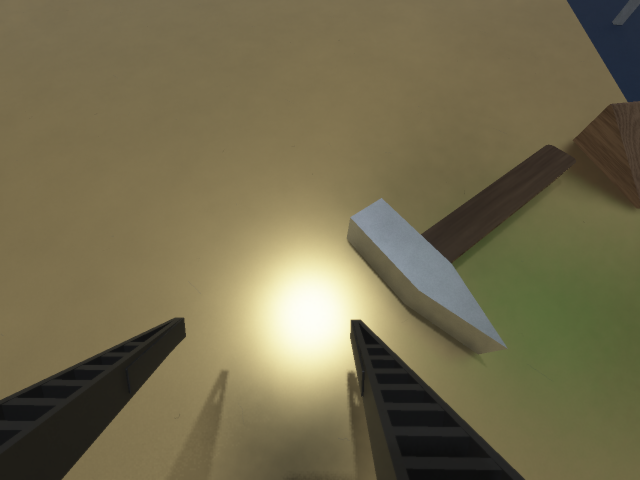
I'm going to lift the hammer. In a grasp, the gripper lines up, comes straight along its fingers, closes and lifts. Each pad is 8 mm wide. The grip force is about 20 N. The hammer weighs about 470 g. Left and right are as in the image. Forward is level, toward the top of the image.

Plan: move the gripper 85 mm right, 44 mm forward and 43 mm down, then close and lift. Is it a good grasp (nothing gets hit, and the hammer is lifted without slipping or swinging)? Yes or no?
Yes

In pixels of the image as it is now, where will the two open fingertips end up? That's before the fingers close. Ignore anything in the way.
(376, 265) and (478, 266)
